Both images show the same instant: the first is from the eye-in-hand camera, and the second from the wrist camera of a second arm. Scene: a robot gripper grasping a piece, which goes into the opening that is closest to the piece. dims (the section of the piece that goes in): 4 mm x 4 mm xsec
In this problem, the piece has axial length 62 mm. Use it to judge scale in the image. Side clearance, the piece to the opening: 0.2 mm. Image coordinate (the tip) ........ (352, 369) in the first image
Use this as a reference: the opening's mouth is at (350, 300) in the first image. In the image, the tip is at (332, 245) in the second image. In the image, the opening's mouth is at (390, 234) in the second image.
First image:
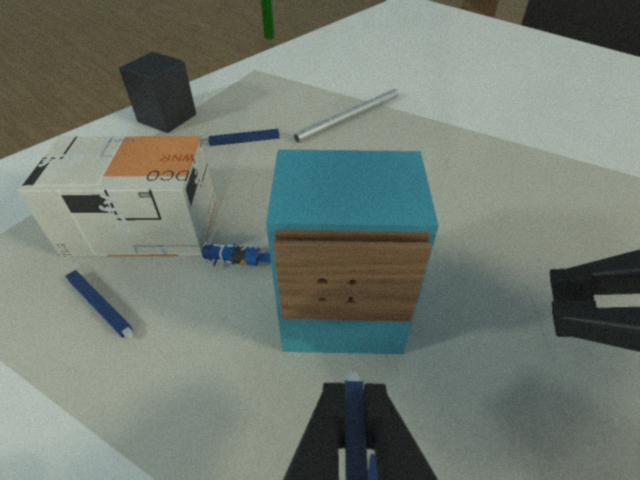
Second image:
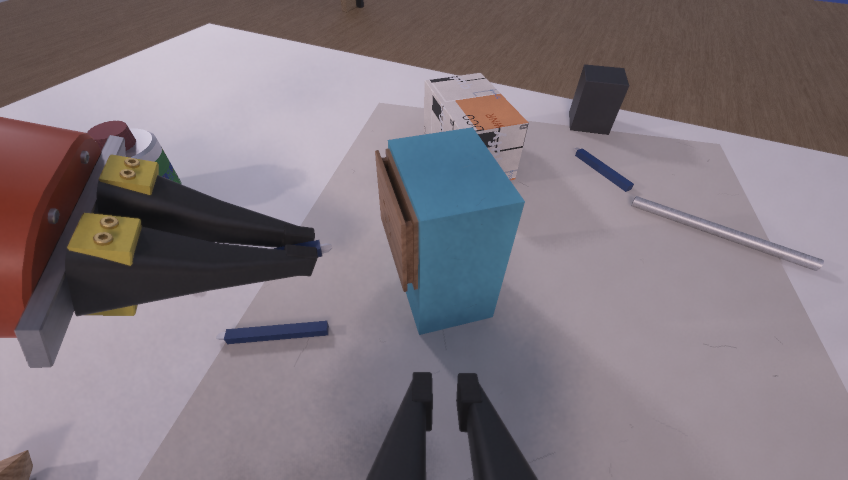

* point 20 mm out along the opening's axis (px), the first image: (352, 344)
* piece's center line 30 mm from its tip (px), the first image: (355, 461)
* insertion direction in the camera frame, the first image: [0.02, -0.72, 0.69]
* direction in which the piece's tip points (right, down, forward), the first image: [0.02, -0.72, 0.69]
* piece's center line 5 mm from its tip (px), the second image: (321, 247)
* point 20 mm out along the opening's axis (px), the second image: (351, 242)
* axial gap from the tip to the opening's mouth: 29.9 mm
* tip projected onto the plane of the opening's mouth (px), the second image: (390, 234)
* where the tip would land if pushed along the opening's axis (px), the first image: (350, 300)
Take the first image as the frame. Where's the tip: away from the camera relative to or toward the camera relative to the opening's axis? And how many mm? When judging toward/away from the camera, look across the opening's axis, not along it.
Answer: 0.0 mm
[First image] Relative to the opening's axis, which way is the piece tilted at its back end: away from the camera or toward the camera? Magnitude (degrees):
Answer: 0 degrees
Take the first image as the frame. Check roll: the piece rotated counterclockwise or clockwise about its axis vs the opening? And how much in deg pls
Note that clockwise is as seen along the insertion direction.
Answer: Unclear from this view: probably between 20 degrees clockwise and 20 degrees counterclockwise. I'd look again from closer, or from another side.
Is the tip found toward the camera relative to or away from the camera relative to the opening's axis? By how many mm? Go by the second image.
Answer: 0.0 mm
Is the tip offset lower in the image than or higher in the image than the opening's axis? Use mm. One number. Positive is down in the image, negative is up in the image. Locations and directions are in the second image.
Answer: 0.0
